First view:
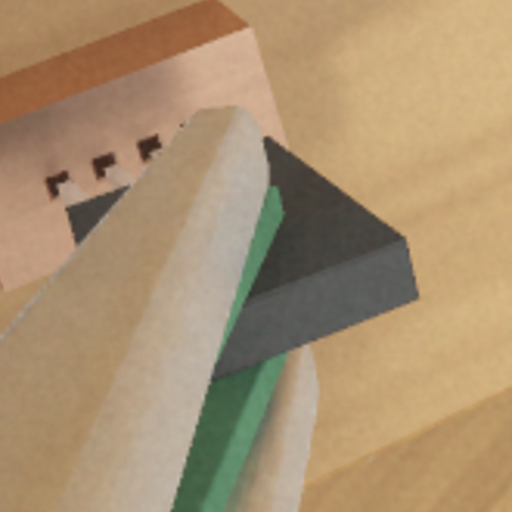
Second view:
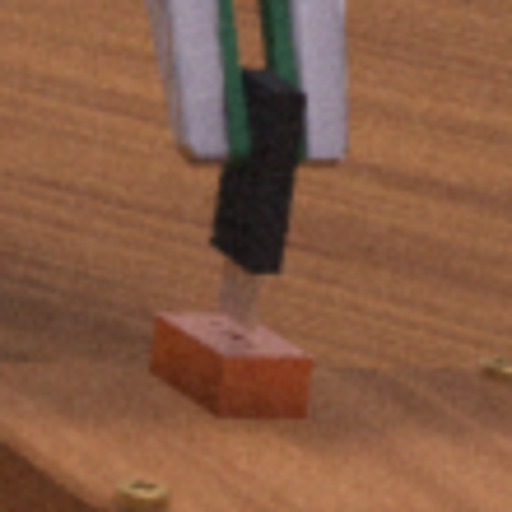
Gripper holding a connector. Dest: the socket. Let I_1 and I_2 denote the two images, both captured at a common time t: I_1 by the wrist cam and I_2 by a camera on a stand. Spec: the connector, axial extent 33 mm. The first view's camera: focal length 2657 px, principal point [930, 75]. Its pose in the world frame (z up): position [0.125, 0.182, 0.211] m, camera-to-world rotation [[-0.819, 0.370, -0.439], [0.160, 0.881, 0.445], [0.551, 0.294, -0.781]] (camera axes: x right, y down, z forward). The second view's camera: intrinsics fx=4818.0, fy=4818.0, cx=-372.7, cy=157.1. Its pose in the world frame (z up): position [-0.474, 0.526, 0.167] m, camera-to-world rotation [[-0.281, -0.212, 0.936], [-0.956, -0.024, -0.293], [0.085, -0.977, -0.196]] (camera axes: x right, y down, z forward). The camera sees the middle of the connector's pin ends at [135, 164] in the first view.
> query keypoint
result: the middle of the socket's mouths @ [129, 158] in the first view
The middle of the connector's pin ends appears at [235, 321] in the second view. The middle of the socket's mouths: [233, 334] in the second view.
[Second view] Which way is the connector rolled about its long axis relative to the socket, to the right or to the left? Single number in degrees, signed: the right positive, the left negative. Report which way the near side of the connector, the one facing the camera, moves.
-4
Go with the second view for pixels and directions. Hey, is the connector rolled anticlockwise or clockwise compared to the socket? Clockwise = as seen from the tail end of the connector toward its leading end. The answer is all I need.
clockwise
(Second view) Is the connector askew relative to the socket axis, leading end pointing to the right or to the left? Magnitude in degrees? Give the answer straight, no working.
2° left
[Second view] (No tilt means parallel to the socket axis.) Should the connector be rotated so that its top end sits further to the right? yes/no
no
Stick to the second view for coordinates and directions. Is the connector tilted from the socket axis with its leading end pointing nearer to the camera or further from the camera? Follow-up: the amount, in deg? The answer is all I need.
1° further
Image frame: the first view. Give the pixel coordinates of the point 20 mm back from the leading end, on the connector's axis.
[235, 250]
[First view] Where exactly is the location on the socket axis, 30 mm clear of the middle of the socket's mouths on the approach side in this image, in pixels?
[275, 305]
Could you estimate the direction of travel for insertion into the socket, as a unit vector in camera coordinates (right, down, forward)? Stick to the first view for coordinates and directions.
[-0.55, -0.29, 0.78]
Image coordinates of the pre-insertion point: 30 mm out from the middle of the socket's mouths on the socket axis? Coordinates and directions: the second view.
[258, 110]
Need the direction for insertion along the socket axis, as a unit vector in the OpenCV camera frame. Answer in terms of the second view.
[-0.08, 0.98, 0.20]
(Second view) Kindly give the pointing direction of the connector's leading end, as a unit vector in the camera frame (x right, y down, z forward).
[-0.12, 0.97, 0.21]
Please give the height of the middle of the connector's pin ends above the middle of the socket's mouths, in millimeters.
1.8
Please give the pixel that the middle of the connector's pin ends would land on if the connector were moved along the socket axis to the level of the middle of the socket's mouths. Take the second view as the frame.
[234, 334]
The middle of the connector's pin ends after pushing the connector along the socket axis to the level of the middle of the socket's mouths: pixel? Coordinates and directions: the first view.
[128, 156]
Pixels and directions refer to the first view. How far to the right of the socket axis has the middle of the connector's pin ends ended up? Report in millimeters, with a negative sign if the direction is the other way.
-0.1
